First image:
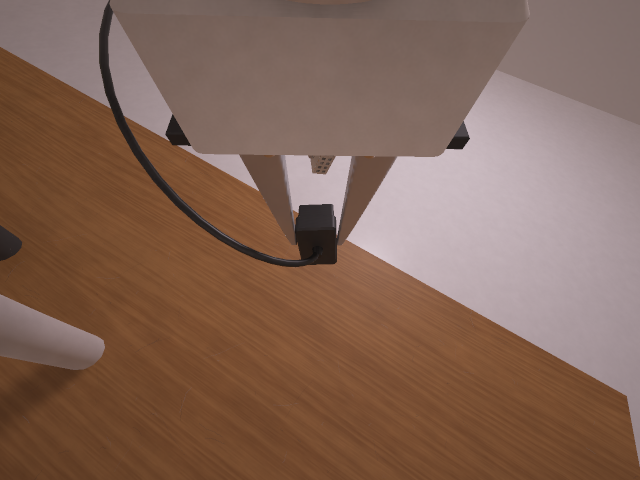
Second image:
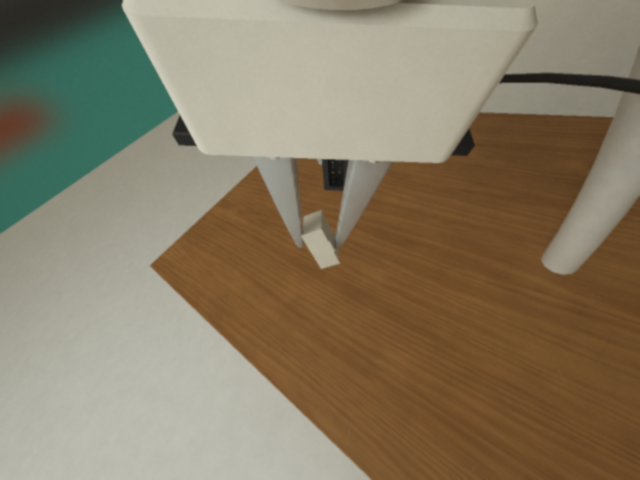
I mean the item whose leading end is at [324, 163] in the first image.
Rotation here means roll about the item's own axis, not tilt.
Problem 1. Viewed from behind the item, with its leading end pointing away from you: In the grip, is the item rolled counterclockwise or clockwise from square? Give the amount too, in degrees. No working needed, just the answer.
25 degrees counterclockwise
